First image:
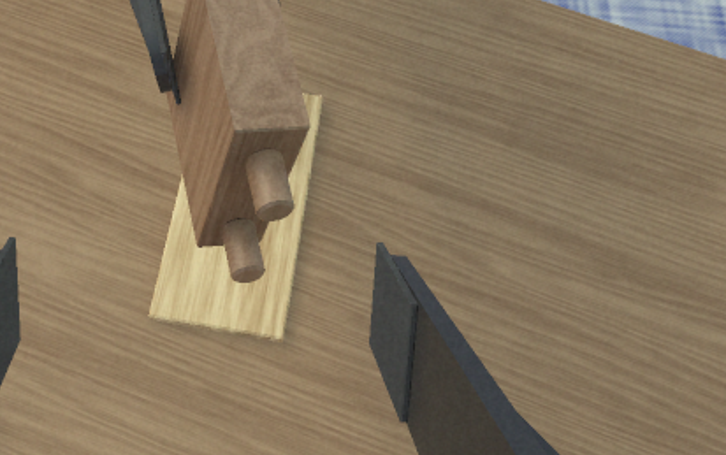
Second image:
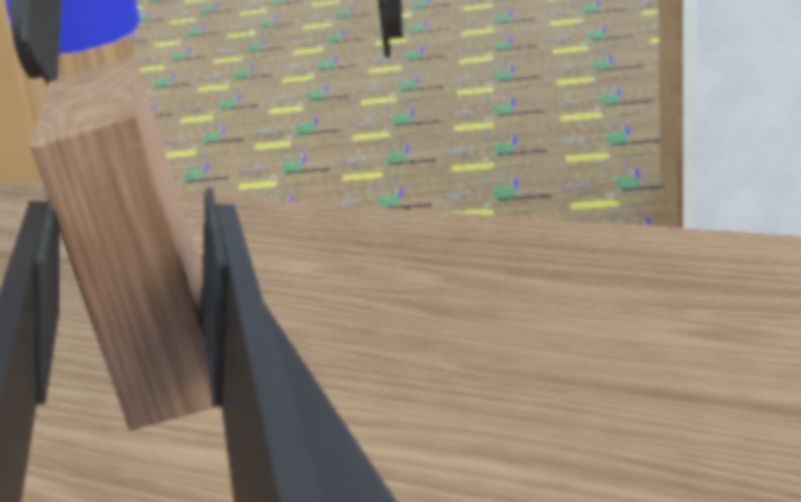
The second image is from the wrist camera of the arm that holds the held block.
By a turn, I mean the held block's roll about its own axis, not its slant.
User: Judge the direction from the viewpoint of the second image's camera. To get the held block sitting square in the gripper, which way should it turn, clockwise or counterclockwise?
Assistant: Clockwise
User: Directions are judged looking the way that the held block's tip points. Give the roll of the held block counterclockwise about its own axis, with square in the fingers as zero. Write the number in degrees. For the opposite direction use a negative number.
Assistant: 18
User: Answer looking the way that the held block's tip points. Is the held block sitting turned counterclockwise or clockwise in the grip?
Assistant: Counterclockwise
